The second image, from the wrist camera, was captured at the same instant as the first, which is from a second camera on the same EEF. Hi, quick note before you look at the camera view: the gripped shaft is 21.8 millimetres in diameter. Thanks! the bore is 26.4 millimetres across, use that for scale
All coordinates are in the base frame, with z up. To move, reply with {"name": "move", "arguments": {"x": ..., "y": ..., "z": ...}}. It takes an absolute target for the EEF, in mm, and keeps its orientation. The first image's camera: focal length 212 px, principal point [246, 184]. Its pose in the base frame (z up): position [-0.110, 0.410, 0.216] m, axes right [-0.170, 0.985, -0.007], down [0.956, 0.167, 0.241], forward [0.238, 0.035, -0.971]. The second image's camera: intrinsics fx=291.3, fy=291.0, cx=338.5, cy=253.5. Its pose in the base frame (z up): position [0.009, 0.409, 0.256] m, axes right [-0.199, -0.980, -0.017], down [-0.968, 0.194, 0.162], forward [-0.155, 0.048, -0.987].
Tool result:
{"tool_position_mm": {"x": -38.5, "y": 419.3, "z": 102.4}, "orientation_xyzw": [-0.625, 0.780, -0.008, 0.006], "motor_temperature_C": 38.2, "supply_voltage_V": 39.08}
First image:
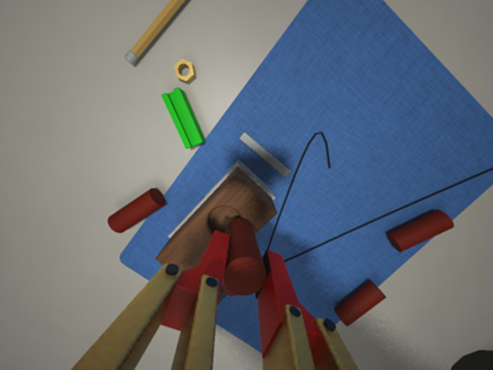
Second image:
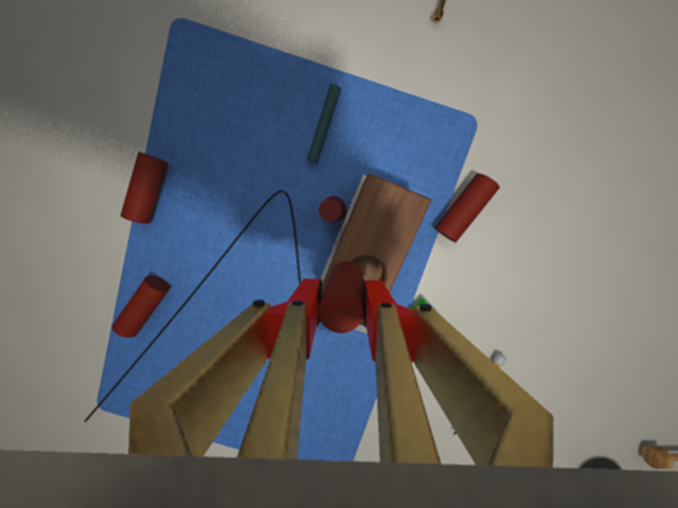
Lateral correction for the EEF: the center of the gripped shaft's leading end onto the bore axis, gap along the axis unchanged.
{"name": "move", "arguments": {"x": -41.4, "y": 407.0, "z": 102.4}}
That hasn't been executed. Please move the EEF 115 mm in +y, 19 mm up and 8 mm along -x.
{"name": "move", "arguments": {"x": -46.5, "y": 534.3, "z": 121.4}}
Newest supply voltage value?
39.08 V
